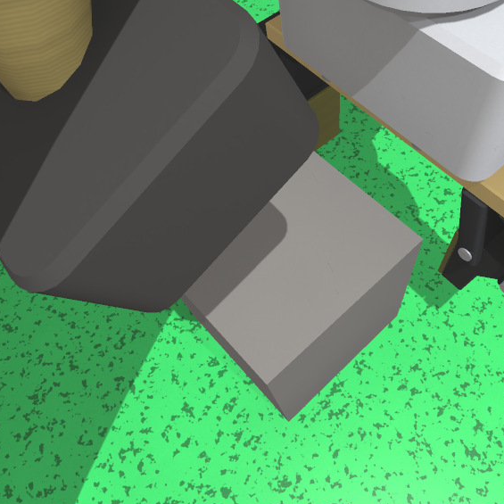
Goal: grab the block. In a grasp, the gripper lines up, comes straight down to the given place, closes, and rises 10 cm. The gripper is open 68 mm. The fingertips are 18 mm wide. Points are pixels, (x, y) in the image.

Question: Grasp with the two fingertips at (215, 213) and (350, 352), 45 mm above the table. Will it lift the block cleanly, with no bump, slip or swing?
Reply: Yes
